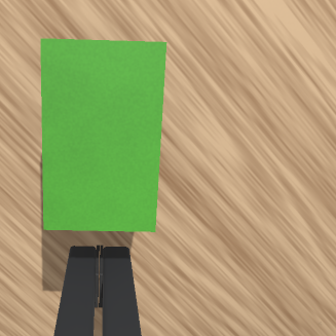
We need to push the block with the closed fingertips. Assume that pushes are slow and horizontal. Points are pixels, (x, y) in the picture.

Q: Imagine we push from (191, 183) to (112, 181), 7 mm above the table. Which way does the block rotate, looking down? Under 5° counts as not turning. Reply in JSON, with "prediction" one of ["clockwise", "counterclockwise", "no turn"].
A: {"prediction": "clockwise"}

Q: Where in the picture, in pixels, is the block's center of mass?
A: (101, 129)

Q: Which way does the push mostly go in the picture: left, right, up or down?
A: left
